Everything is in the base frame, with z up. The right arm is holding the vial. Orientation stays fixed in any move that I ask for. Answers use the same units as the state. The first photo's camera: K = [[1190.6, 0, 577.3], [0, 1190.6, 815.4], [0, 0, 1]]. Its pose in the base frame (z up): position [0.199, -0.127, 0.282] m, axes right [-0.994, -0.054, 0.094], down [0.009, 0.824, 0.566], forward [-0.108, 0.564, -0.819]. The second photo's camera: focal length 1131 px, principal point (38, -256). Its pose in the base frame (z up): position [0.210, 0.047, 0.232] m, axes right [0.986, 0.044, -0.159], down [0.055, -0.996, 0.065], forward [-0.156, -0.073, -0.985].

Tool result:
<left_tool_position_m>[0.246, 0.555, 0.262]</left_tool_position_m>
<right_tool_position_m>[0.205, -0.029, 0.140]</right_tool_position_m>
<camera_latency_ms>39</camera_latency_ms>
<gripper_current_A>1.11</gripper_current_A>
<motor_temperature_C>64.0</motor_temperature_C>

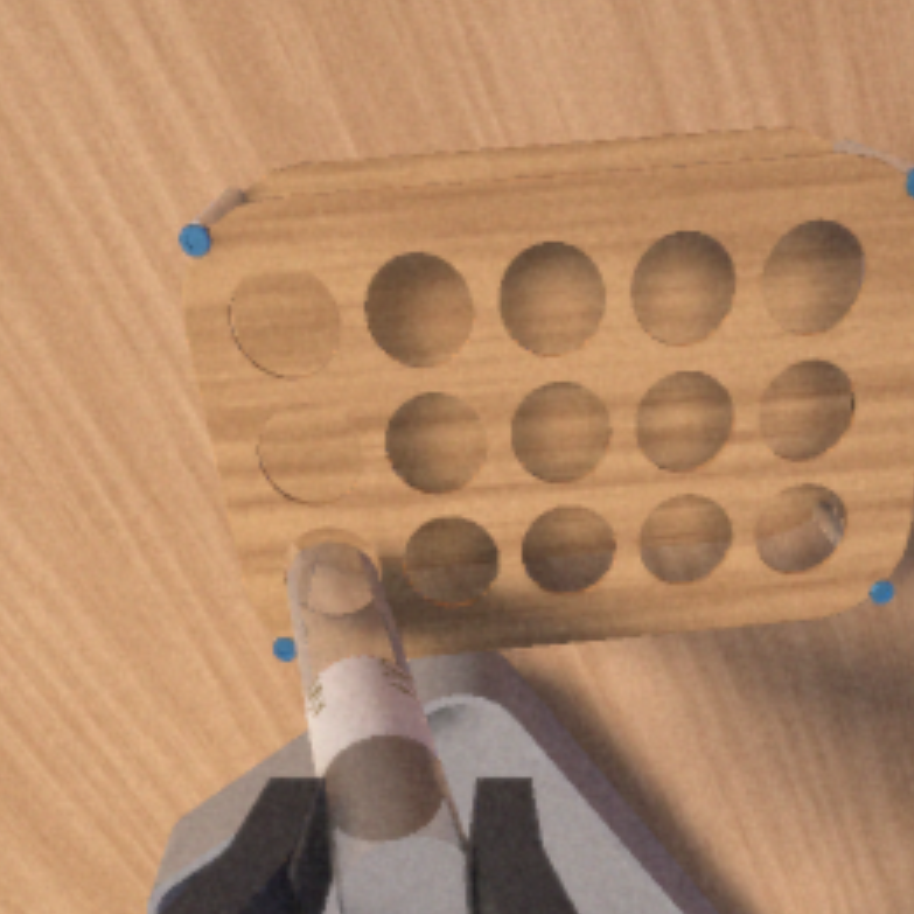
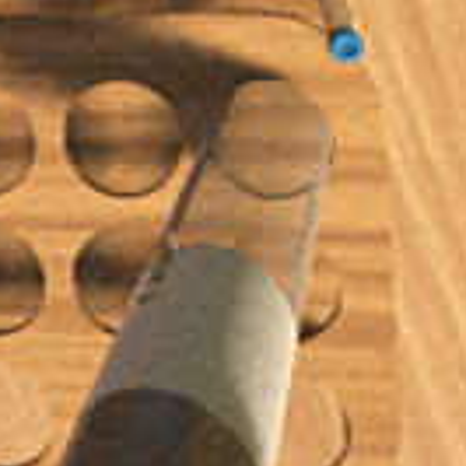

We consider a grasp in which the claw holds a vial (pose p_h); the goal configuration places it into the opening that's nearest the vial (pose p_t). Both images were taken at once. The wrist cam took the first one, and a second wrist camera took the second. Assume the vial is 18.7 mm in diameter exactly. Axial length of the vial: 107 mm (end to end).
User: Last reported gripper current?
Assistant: 1.11 A
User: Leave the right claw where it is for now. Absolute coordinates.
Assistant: [0.205, -0.029, 0.140]
